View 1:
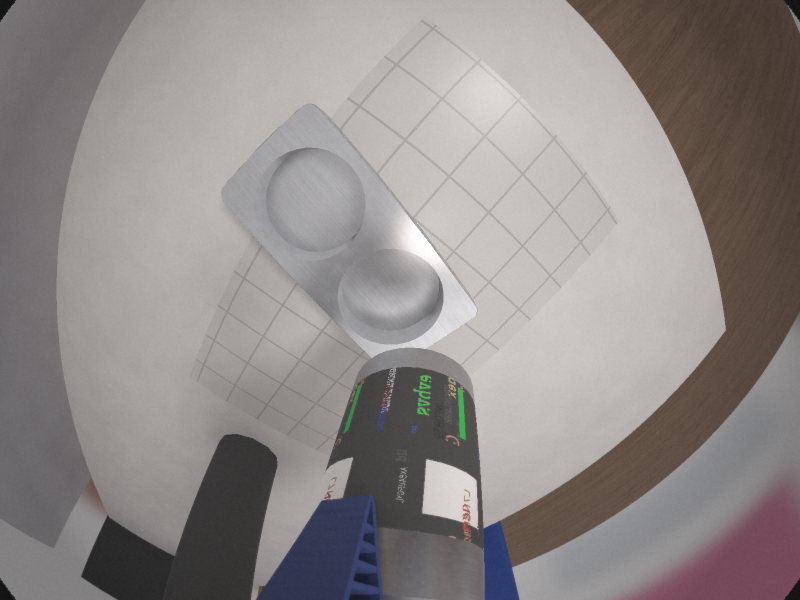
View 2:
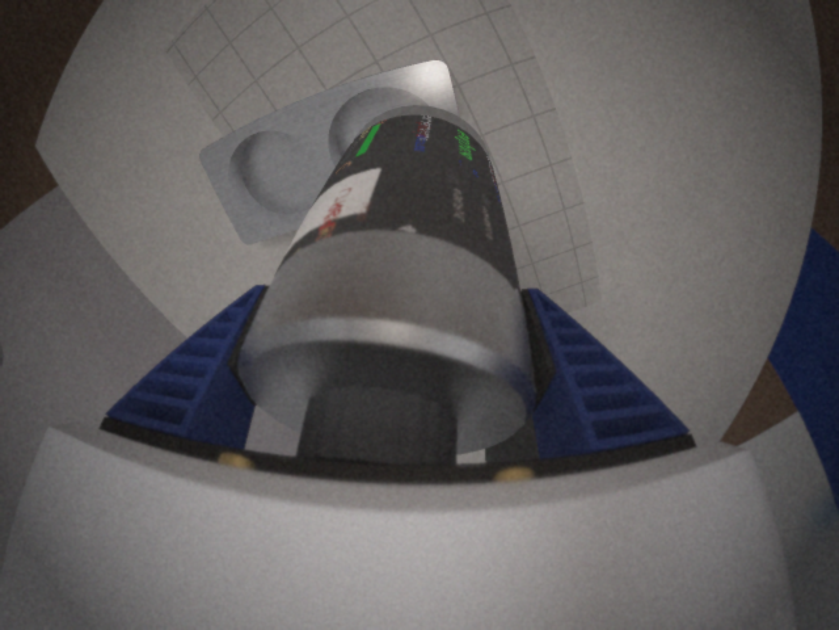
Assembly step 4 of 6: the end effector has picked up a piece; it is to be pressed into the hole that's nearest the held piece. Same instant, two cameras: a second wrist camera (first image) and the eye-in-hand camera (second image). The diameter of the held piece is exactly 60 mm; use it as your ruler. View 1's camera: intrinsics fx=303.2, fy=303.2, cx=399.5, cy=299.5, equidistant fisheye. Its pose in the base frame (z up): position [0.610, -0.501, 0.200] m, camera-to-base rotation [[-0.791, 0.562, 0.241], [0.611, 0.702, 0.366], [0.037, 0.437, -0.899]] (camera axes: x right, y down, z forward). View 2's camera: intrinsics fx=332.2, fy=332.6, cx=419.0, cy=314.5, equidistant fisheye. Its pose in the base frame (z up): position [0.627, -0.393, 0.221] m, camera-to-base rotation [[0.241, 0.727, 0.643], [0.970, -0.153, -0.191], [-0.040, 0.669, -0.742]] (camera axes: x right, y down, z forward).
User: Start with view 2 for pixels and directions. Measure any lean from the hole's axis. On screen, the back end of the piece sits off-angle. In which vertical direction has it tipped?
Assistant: Down

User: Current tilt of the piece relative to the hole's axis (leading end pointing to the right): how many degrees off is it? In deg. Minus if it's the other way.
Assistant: 2

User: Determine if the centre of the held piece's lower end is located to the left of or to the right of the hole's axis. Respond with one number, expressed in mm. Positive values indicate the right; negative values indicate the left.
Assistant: 22.9

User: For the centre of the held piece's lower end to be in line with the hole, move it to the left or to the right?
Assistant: left

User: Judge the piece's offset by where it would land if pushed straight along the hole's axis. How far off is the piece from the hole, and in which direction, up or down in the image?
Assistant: 1.6 mm up

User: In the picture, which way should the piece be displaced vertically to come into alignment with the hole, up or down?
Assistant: Down

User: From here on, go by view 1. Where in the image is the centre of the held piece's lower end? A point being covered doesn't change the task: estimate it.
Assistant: (413, 392)

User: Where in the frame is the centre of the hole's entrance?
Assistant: (390, 300)

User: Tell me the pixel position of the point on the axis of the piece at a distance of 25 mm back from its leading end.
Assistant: (409, 430)

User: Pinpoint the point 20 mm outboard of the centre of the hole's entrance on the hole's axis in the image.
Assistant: (391, 315)

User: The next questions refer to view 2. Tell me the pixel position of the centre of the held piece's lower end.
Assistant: (418, 172)

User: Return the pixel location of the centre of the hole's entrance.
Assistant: (384, 143)

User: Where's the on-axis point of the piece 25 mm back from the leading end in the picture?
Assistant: (413, 203)

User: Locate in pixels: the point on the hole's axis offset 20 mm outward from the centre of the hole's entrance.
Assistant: (379, 151)

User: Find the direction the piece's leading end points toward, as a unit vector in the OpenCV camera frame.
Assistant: [0.07, -0.77, 0.63]

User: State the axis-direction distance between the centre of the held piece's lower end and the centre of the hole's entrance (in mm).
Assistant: 64.9

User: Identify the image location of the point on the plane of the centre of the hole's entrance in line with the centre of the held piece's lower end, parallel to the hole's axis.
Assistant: (423, 140)

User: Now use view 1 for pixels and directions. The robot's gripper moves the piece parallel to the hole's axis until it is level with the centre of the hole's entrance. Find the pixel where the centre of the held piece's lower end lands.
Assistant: (406, 326)
